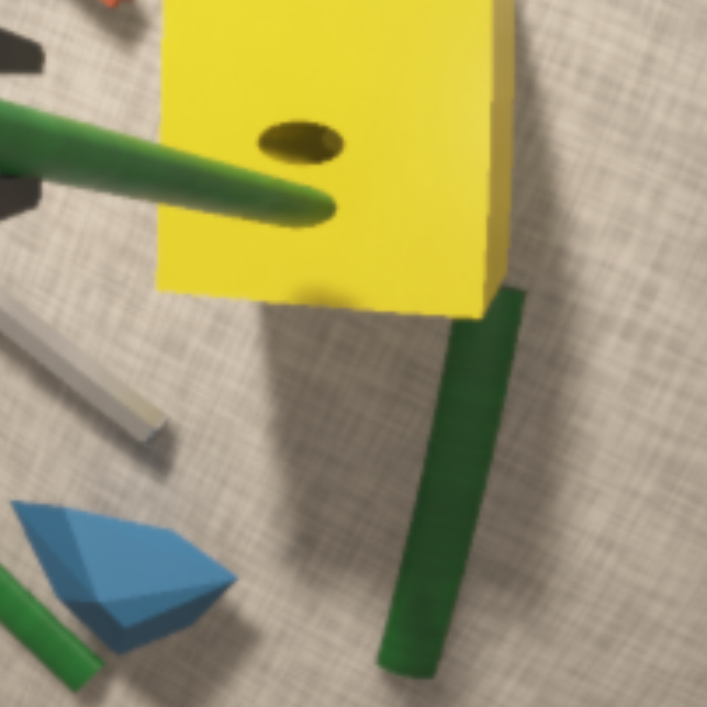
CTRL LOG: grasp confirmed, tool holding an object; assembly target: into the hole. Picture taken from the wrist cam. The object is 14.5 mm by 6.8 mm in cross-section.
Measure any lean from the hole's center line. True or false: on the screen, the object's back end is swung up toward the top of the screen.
True
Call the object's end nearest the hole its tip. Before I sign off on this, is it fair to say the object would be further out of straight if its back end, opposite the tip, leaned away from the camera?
Yes
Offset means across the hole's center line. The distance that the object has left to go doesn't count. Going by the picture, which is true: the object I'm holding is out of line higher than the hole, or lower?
lower
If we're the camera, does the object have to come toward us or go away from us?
away from us
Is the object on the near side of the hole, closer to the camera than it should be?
Yes
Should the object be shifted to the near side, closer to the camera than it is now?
No
